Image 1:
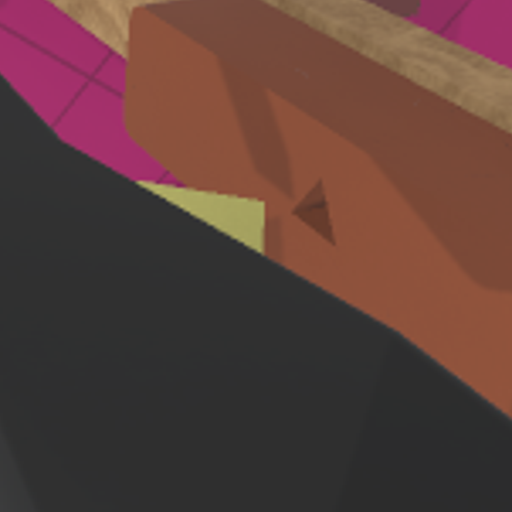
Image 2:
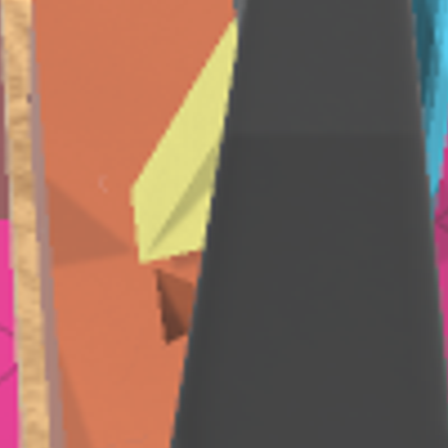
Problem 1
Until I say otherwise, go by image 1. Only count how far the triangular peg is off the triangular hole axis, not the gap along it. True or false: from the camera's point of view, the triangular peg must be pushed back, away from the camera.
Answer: False
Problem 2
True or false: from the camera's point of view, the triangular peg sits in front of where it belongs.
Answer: False
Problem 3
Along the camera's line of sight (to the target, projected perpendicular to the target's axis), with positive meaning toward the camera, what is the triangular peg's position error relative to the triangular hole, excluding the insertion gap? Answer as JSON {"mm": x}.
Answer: {"mm": -2.8}
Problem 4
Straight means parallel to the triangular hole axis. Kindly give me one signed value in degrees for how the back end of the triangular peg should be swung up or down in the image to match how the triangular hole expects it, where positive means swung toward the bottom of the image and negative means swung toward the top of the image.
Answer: +15°
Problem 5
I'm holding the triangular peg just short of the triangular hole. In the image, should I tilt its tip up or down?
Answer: Up
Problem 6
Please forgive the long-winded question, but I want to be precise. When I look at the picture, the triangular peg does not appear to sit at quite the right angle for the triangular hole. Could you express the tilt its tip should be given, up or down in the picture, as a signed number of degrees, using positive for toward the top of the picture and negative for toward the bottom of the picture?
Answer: +15°
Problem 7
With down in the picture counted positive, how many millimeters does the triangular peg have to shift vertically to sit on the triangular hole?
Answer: -1.4 mm
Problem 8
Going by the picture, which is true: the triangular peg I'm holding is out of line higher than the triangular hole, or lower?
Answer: lower
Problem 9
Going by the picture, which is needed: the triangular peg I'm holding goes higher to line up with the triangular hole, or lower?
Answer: higher
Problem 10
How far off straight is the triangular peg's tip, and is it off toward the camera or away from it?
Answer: 14°, away from the camera
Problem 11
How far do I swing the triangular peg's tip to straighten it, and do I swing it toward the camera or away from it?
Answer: 14°, toward the camera
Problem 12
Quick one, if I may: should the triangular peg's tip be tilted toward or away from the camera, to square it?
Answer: Toward
